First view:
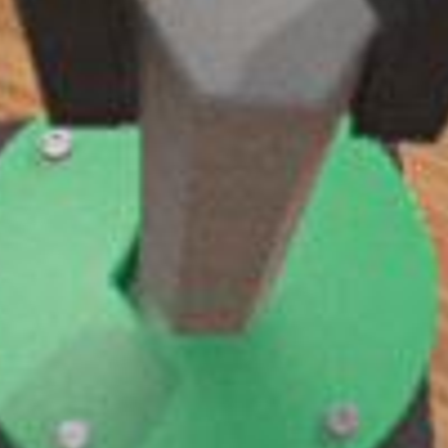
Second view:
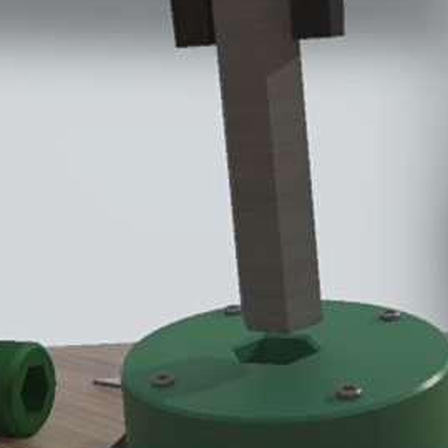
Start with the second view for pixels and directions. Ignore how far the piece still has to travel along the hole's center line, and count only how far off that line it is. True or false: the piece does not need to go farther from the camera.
False
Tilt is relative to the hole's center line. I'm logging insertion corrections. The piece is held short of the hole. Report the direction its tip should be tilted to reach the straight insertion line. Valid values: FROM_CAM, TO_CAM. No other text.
TO_CAM
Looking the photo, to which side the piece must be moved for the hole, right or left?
Left
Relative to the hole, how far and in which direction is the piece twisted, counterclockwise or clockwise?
It's twisted 5.3° clockwise.
